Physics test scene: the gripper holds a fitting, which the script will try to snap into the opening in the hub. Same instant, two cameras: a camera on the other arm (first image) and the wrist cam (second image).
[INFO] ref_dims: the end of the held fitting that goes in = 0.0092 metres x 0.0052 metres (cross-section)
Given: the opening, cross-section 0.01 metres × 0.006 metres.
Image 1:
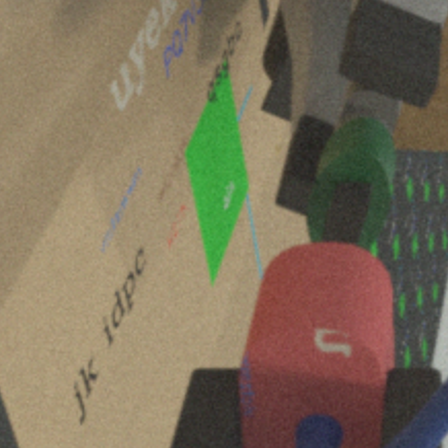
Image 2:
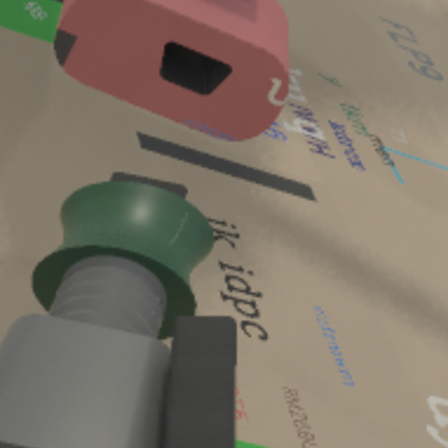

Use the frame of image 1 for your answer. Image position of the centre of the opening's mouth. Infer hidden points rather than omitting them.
(334, 338)

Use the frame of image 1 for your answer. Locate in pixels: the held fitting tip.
(343, 228)

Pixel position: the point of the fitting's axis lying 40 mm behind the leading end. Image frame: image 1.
(367, 119)

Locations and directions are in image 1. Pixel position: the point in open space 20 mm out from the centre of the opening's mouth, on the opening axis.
(349, 241)

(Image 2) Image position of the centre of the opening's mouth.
(192, 70)

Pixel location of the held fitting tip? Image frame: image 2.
(147, 196)

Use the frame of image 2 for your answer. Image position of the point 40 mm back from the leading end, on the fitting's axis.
(67, 426)

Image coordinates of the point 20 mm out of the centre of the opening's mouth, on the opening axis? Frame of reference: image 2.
(184, 155)

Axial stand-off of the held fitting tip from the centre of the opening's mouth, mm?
28 mm

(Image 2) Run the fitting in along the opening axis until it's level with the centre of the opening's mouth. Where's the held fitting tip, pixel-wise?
(163, 70)

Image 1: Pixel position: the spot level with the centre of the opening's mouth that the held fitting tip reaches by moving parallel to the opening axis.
(321, 363)

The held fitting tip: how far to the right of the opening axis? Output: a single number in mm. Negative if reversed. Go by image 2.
-4

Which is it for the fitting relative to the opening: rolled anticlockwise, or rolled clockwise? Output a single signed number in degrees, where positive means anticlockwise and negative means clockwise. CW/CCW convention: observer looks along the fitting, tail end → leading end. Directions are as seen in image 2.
17

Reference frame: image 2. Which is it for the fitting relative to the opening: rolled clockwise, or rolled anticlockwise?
Anticlockwise

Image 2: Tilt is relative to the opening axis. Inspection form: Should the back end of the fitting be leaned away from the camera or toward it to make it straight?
The back end should be leaned 3° away from the camera.

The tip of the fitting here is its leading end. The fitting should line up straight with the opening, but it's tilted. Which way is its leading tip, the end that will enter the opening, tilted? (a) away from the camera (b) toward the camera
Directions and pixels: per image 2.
a

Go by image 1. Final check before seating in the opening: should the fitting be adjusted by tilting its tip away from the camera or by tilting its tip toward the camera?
It should be adjusted by tilting its tip 7° away from the camera.

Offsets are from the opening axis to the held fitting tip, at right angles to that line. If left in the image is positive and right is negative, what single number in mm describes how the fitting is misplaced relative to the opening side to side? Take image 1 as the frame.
+1 mm

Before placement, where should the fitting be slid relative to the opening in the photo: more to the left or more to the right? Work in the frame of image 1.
It should be slid more to the right.
